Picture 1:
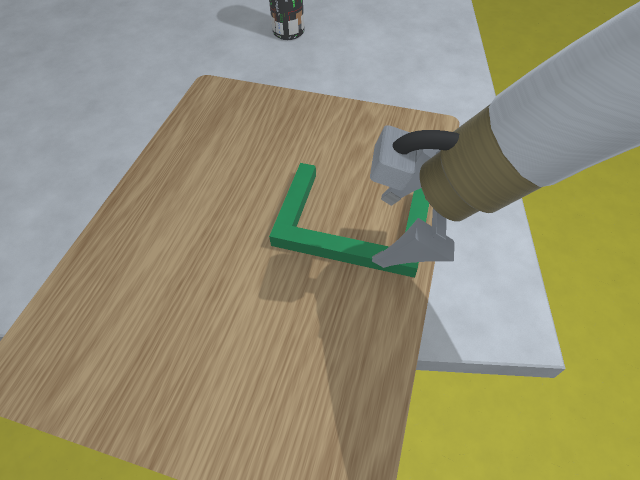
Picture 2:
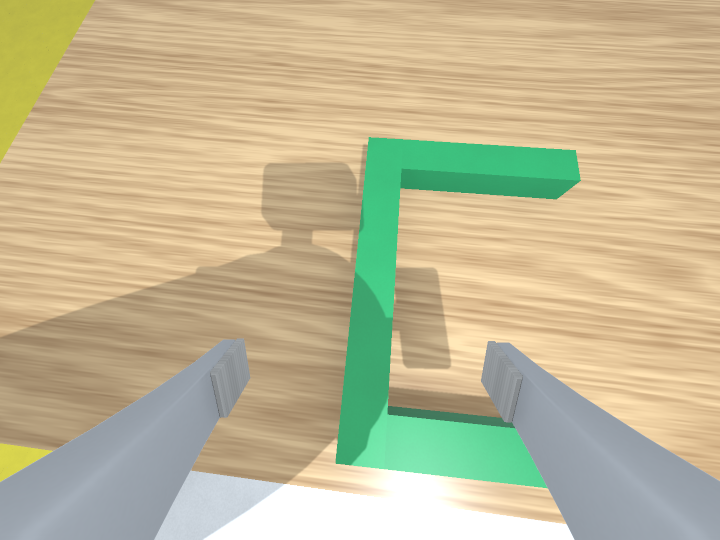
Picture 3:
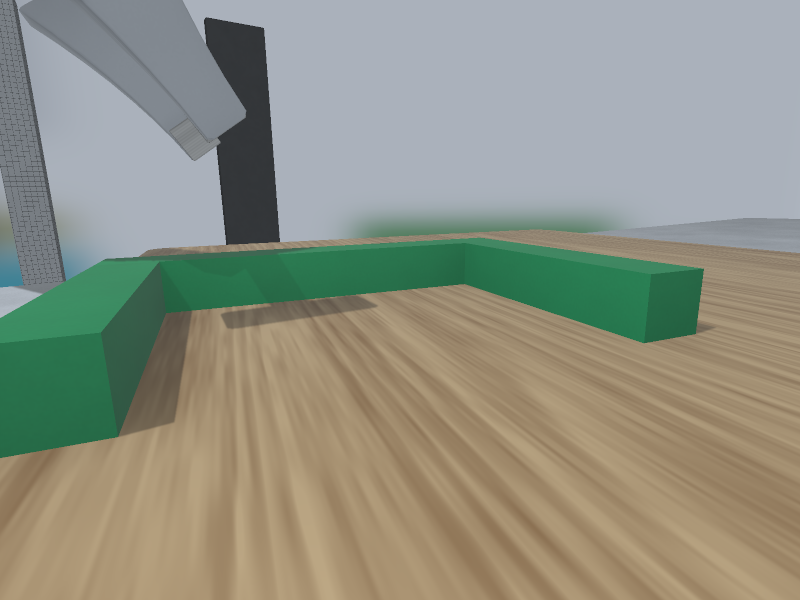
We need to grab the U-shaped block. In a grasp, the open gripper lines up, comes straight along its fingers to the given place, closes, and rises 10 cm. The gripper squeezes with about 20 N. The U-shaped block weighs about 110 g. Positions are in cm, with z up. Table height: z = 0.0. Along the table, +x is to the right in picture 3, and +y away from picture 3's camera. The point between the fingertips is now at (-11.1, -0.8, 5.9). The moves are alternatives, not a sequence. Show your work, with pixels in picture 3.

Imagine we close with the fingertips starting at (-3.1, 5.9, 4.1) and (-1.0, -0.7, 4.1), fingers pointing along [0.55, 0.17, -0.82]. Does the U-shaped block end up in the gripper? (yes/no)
Open fingertips: (425, 192) and (489, 189)
Their height above the table: 4.1 cm
Way in: clear.
Between the pads: nothing. They close 2.2 cm short of it.
Answer: no

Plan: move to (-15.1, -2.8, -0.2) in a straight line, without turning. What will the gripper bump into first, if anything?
Path of the gripper's tip: (215, 142) to (100, 320)
Height above the table: 5.9 cm to -0.2 cm
After 4.6 cm, a finger hits the U-shaped block at (123, 274).
Answer: The U-shaped block
